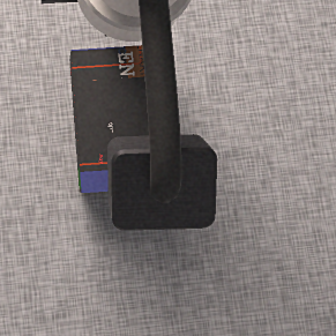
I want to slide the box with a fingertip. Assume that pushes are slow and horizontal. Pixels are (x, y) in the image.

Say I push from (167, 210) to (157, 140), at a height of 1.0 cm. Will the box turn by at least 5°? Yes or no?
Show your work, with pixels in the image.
In the image, it goes mostly up.
The center of mass is at (121, 119).
The push's line passes right of the center of mass.
Pushing up, right of the center of mass, turns it counterclockwise.
Answer: Yes
